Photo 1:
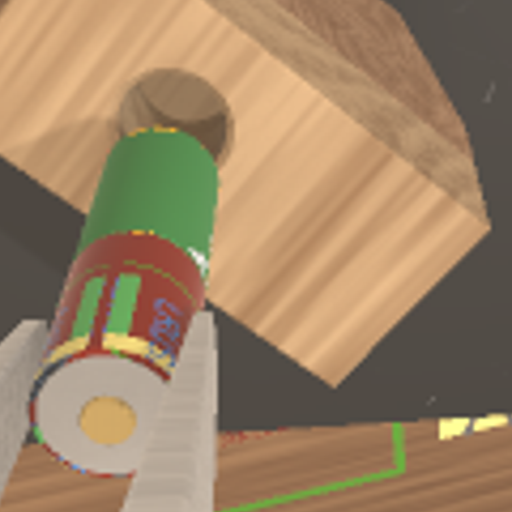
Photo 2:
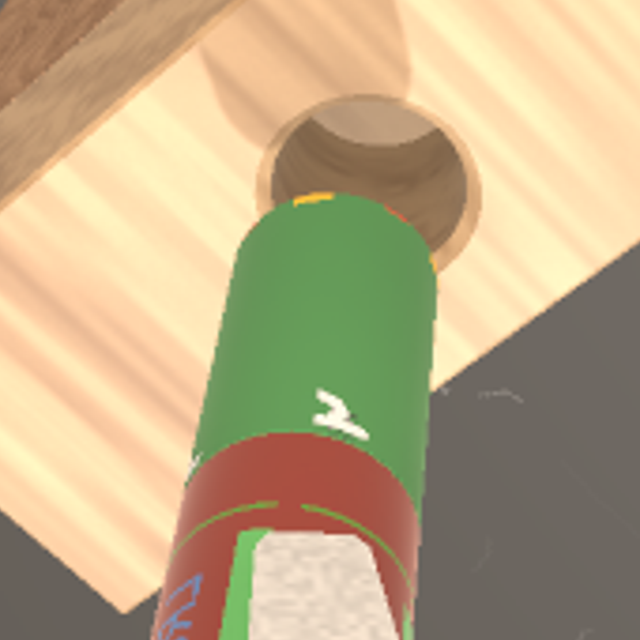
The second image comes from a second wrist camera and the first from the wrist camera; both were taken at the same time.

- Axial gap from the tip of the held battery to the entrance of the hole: 16.2 mm
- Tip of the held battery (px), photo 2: (335, 280)
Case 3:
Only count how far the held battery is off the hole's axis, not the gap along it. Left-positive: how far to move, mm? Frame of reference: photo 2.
-2.2 mm
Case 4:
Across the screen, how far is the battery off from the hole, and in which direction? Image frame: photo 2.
2.2 mm to the left
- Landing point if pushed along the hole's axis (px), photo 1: (172, 141)
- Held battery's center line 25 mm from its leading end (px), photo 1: (145, 253)
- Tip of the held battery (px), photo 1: (161, 179)
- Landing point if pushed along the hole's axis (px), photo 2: (344, 193)
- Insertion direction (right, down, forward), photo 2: [0.10, -0.52, 0.85]
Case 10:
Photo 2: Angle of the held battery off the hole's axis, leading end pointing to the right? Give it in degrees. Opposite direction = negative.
1
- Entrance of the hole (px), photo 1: (171, 129)
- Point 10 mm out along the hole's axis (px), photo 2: (363, 249)
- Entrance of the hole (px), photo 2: (367, 196)
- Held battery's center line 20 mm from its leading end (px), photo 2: (316, 409)
